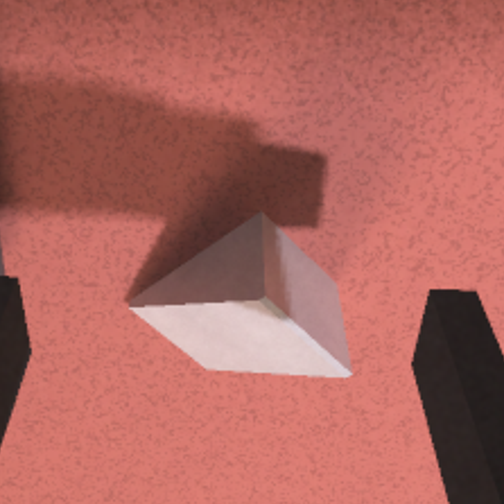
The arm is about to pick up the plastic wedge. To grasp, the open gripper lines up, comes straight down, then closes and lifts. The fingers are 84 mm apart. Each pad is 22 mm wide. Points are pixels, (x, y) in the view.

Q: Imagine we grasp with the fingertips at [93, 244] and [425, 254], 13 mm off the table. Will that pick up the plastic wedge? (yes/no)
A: no
